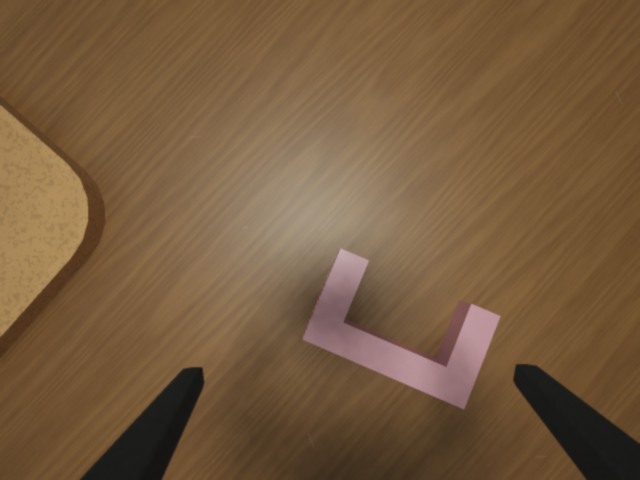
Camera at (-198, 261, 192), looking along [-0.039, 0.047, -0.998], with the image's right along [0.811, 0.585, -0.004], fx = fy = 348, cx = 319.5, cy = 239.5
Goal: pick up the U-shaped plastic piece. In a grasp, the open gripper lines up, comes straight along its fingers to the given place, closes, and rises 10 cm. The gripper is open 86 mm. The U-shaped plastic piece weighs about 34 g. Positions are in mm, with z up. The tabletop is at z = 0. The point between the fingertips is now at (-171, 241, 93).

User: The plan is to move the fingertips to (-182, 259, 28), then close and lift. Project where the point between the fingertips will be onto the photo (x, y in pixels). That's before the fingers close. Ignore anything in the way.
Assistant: (345, 283)

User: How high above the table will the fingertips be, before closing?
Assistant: 28 mm

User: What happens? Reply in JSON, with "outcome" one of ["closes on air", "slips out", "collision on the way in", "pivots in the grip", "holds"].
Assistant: {"outcome": "closes on air"}

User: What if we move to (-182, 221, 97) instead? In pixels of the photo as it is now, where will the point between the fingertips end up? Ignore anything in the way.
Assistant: (282, 419)

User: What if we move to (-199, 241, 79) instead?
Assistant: (284, 308)

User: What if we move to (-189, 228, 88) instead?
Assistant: (281, 369)
